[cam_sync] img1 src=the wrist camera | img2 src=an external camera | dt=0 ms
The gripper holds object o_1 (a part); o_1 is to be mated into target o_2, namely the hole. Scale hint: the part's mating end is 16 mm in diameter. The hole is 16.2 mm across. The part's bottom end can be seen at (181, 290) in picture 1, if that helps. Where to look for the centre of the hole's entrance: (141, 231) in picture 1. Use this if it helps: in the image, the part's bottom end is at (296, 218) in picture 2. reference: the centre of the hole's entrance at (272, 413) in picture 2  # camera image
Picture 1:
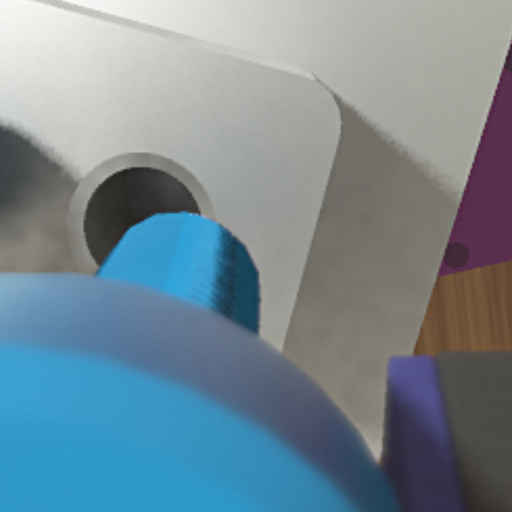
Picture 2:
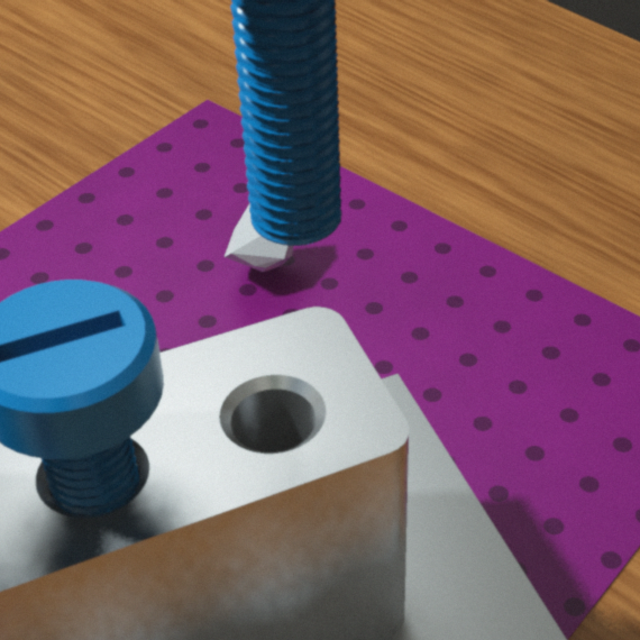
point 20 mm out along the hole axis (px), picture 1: (125, 256)
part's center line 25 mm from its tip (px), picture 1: (160, 351)
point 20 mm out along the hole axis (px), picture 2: (266, 339)
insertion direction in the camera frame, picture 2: [-0.05, 0.71, 0.70]
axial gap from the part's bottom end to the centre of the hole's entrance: 43.7 mm
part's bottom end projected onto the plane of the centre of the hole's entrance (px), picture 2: (306, 390)
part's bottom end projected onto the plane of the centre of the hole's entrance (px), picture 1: (204, 226)
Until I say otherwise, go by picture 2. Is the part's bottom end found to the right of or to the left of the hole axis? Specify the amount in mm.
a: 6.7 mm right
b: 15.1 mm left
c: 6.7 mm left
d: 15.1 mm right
a
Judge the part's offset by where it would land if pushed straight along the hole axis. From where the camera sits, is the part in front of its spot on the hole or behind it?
behind
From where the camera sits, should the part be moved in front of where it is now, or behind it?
in front
